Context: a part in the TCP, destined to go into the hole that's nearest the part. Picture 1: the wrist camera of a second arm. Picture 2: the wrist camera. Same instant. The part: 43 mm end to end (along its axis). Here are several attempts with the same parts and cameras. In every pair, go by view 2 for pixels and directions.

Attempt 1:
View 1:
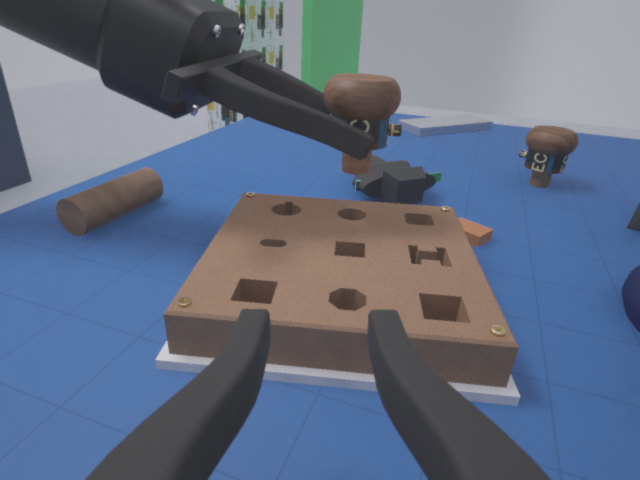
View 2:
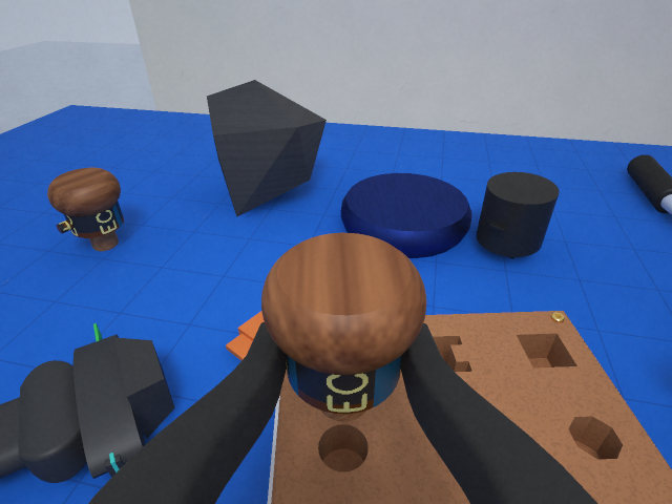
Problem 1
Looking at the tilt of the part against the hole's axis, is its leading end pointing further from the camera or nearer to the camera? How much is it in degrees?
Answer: 0 degrees
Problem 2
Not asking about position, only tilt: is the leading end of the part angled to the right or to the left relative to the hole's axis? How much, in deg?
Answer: 0 degrees
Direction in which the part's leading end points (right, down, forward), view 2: [0.01, 0.81, 0.58]

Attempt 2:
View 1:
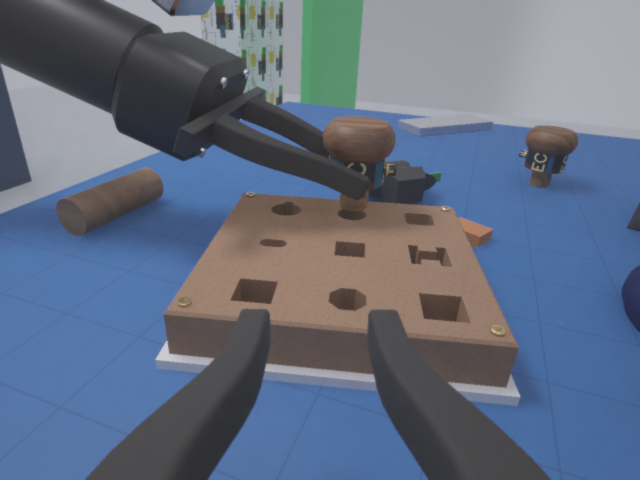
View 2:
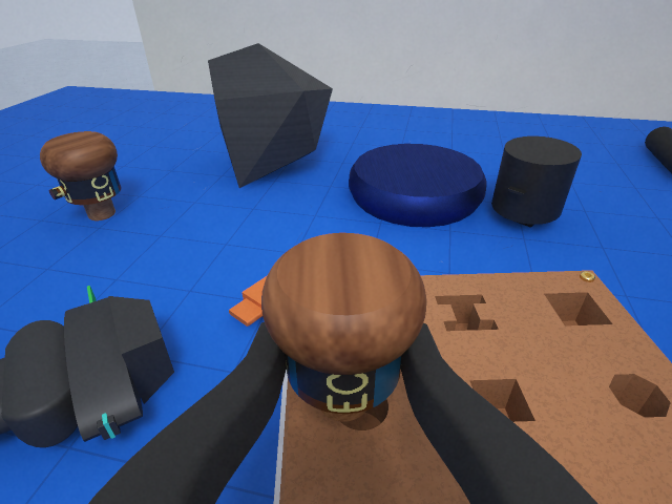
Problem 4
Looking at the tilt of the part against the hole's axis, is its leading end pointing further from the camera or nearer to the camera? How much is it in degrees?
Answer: 0 degrees
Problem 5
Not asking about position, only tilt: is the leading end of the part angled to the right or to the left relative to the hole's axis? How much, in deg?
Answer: 0 degrees
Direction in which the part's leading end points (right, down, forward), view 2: [0.01, 0.81, 0.58]

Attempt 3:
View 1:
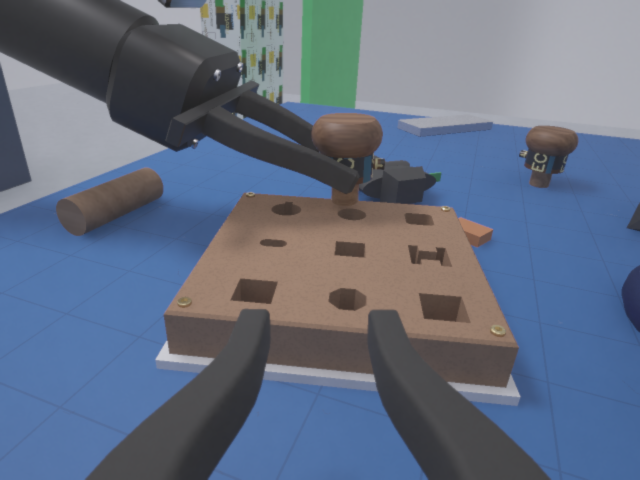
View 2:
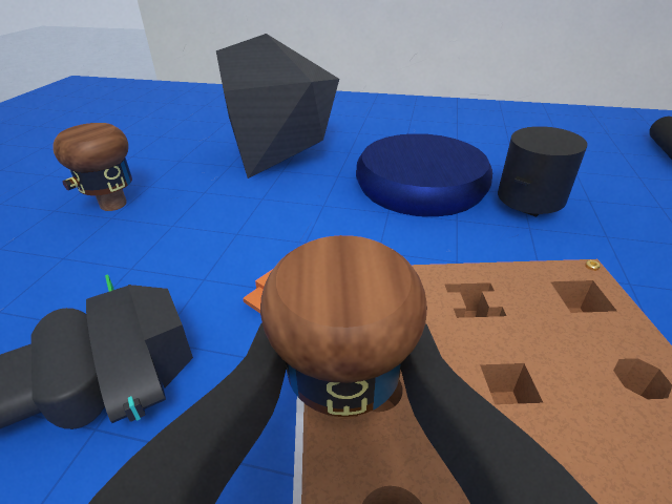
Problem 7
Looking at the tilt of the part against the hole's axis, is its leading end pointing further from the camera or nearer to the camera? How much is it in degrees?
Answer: Further, 2 degrees
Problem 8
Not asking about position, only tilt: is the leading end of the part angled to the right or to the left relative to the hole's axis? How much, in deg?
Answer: 0 degrees
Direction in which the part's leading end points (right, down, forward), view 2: [0.01, 0.78, 0.63]

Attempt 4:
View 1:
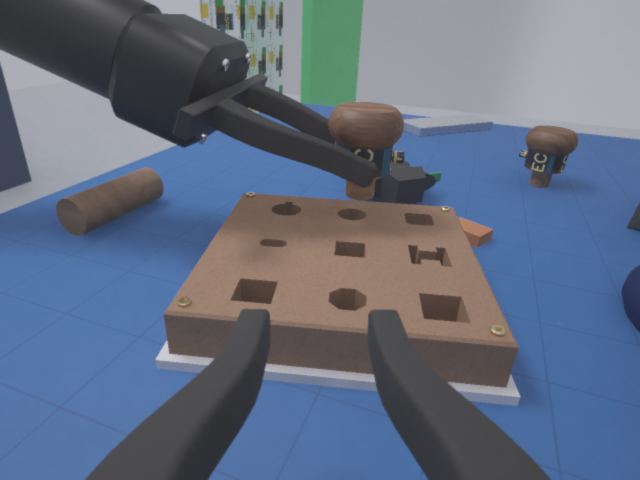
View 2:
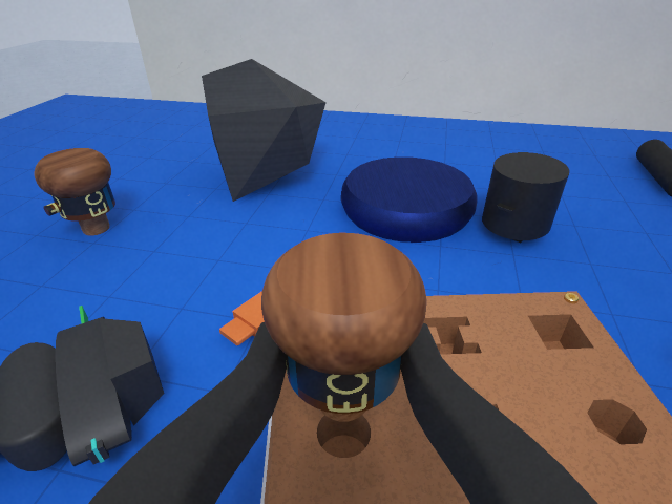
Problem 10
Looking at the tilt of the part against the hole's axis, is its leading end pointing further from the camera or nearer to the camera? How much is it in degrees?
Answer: 0 degrees
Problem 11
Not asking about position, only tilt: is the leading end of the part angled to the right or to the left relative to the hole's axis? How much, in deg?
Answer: 0 degrees
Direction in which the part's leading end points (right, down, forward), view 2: [0.01, 0.81, 0.58]
